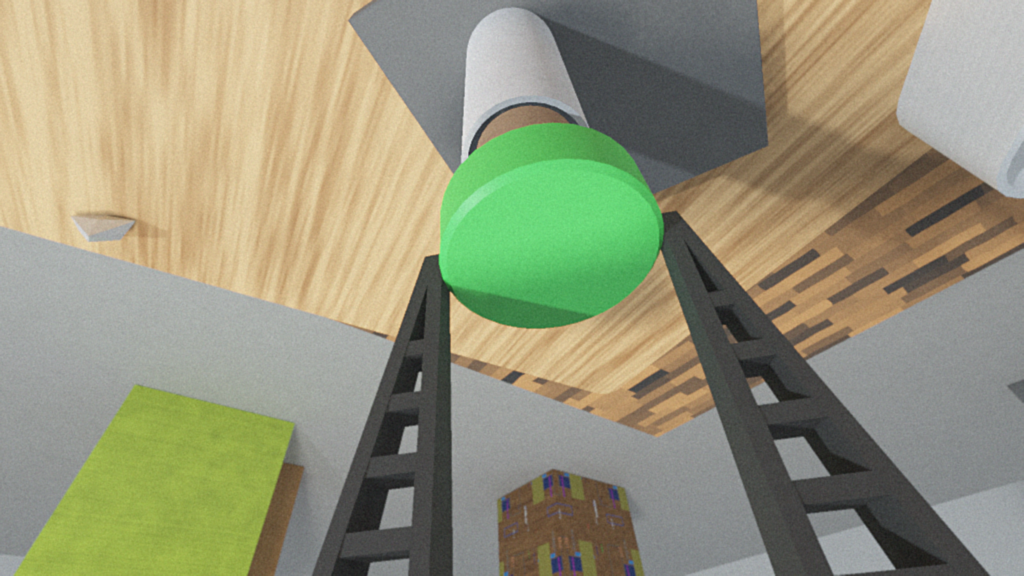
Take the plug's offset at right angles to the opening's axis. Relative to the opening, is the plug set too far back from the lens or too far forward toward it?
Too far forward toward the lens, 1.9 mm.
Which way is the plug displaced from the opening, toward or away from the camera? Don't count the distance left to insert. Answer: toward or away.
toward
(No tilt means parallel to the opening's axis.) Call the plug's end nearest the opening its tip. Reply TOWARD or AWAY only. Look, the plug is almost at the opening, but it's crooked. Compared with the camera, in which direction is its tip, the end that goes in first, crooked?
TOWARD
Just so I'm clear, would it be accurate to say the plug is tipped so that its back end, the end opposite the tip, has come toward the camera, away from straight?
No
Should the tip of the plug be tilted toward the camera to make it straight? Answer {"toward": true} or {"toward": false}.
{"toward": false}
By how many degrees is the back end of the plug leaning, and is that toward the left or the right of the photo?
2°, toward the right.
